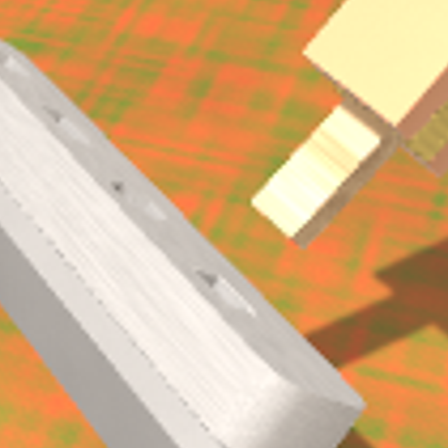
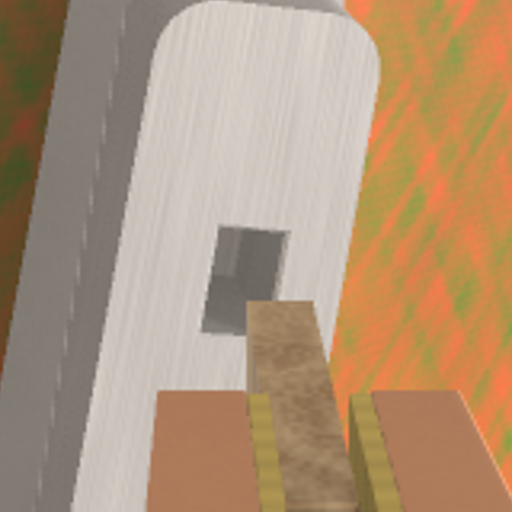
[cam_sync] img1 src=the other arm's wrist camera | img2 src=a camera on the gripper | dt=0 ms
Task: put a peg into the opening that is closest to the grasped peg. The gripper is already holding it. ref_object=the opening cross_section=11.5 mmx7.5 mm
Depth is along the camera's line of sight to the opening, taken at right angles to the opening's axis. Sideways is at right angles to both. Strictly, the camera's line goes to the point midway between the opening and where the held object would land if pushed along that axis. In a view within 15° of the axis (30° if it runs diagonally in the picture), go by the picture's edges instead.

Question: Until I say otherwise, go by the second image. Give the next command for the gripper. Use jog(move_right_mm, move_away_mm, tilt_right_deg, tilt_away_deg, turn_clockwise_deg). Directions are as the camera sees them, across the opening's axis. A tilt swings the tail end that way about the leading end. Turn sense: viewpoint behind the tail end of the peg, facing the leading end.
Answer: jog(-0.1, 1.0, 10, 7, 10)
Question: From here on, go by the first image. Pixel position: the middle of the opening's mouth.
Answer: (224, 290)
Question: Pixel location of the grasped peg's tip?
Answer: (277, 226)
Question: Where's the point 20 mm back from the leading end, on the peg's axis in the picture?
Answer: (356, 140)
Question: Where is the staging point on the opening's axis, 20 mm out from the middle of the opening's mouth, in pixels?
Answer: (290, 197)
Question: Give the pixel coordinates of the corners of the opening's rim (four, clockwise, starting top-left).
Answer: (192, 266), (220, 276), (256, 314), (228, 304)
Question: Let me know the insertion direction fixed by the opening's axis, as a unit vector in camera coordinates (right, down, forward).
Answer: [-0.54, 0.82, 0.18]
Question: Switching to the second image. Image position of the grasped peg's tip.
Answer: (279, 351)
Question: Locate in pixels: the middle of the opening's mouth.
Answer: (243, 284)
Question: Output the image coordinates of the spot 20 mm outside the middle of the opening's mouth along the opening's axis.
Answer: (300, 393)
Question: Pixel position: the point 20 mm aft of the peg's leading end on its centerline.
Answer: (301, 480)
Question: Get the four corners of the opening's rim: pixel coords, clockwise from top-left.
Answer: (219, 228), (285, 234), (267, 339), (200, 334)
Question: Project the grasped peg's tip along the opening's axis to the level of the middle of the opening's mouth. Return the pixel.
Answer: (239, 276)
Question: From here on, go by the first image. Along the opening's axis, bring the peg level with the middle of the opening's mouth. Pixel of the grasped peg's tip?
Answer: (229, 293)
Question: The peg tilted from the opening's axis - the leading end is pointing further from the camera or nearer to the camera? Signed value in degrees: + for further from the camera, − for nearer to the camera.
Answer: -9
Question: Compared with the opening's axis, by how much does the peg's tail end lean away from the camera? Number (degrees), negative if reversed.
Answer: 9
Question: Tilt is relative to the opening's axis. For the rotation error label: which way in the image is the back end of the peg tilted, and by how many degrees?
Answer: Right, 7°
